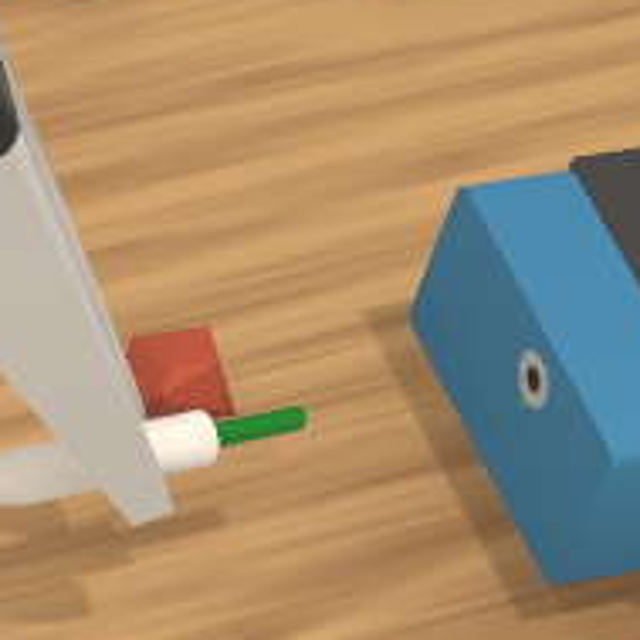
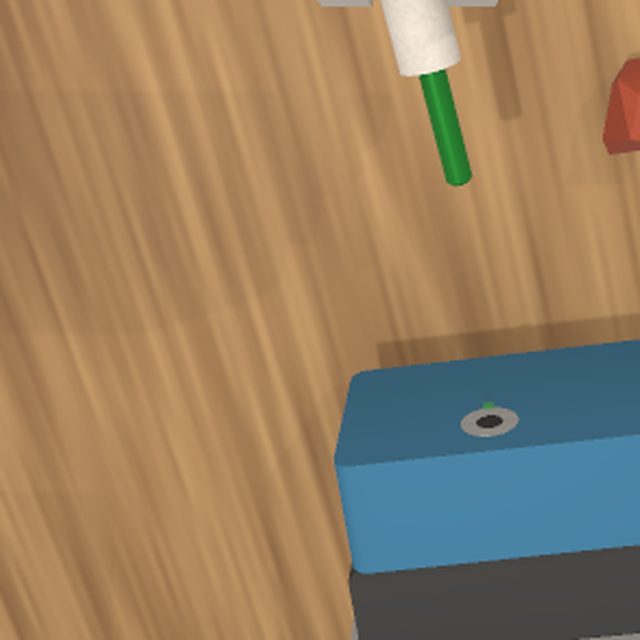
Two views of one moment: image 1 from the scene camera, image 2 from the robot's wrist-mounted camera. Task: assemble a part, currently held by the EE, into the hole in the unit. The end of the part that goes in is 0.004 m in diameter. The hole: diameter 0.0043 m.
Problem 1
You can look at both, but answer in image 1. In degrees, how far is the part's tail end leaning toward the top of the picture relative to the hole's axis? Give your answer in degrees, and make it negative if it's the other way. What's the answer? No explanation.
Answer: -2
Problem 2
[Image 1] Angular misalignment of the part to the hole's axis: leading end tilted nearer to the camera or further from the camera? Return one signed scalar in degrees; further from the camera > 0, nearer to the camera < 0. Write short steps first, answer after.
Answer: If it were straight, the part would be seen about 66° from end-on
It's seen about 58° from end-on
Its tail end leans 66 - 58 = 8° nearer to the camera, so its leading end points further from the camera
Answer: 8
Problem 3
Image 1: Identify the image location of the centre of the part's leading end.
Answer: (301, 417)
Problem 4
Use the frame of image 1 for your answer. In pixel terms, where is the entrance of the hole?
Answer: (533, 379)
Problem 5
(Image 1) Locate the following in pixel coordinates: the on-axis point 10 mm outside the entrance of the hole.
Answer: (475, 389)
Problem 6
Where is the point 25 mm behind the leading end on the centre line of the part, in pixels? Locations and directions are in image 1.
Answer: (163, 446)
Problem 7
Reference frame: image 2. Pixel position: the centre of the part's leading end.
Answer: (460, 182)
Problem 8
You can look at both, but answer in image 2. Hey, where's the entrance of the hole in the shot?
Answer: (489, 421)
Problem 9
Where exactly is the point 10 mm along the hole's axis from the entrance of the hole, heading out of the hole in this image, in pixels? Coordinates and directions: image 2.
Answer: (482, 364)
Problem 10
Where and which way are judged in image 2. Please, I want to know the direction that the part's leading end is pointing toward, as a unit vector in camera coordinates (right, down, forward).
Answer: [0.24, 0.90, 0.37]
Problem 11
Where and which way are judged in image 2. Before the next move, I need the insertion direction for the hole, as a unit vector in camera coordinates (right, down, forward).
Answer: [0.12, 0.95, 0.29]
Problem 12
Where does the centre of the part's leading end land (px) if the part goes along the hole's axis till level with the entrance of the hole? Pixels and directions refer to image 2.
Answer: (490, 421)
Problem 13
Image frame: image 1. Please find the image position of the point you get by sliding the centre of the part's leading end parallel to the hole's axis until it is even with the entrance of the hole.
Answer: (533, 379)
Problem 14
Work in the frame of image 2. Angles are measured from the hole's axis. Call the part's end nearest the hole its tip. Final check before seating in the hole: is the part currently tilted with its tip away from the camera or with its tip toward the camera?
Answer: It is tilted with its tip 5° away from the camera.
